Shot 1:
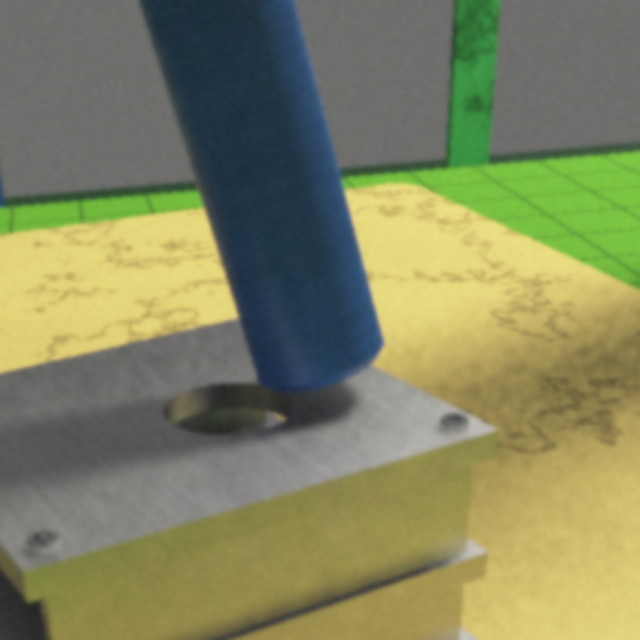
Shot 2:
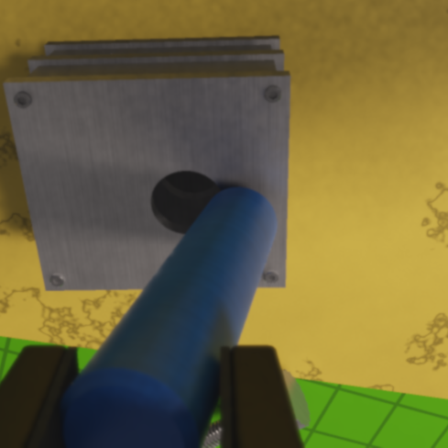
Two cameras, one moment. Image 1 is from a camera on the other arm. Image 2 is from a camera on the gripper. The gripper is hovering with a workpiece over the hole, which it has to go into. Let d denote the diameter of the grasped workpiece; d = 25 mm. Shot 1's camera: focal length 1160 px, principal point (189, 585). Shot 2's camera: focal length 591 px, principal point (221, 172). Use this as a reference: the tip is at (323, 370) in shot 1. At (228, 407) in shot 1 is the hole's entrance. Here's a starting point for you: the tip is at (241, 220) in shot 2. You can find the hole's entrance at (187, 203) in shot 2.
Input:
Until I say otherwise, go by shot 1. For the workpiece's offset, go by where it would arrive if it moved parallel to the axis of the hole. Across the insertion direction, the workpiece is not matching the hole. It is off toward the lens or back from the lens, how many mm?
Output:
Back from the lens, 5 mm.

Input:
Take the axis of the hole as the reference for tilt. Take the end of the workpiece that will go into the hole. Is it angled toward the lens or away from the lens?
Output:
Toward the lens

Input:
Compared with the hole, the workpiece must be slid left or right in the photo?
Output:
Left

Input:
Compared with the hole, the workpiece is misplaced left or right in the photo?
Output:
Right

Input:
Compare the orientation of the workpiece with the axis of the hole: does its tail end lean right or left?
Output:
left

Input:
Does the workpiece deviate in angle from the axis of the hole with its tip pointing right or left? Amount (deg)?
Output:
right, 15°
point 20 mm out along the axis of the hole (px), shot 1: (224, 305)
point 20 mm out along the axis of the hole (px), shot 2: (182, 235)
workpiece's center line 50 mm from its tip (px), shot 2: (207, 284)
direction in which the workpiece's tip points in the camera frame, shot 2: [0.21, -0.25, 0.95]
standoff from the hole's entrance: 5 mm
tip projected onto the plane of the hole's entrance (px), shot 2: (241, 213)
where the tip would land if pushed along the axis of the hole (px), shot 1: (323, 393)

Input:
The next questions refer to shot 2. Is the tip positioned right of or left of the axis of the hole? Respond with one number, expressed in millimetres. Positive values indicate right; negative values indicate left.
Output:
19

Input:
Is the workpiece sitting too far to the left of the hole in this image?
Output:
No
